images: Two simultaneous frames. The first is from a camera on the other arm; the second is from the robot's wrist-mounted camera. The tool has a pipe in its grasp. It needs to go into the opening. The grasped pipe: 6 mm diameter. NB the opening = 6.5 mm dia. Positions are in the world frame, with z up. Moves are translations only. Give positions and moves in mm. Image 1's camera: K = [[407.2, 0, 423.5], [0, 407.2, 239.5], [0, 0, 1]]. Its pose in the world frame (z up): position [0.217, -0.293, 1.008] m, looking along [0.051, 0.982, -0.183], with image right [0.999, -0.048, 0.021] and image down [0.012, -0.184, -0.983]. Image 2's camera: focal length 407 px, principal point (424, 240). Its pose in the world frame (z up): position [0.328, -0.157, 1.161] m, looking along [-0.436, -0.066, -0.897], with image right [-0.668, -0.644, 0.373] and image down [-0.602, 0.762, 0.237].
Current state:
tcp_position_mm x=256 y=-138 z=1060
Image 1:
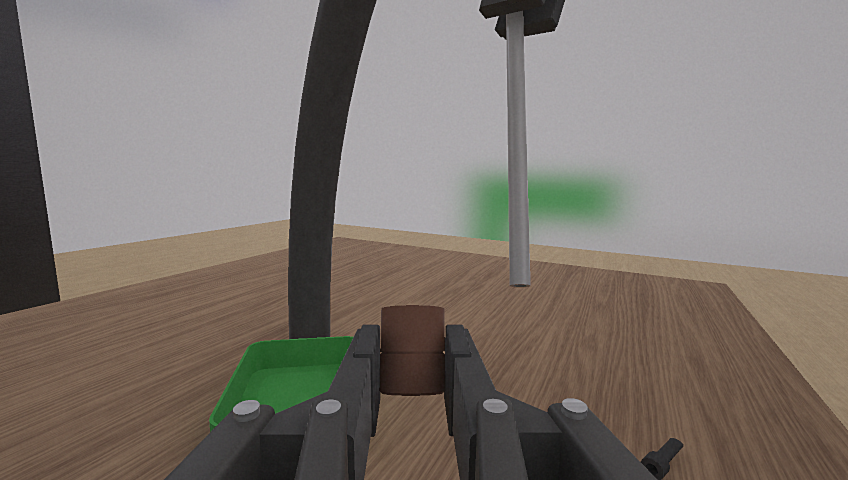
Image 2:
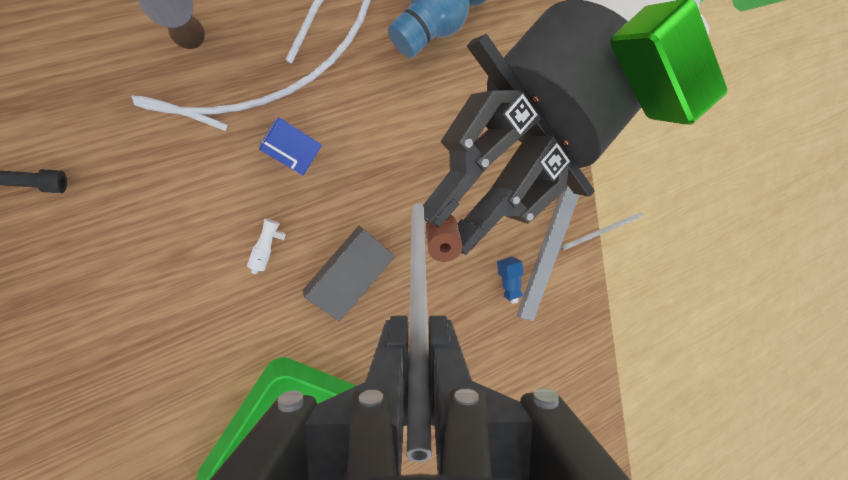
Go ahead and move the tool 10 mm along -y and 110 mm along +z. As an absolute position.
x=256 y=-148 z=1170
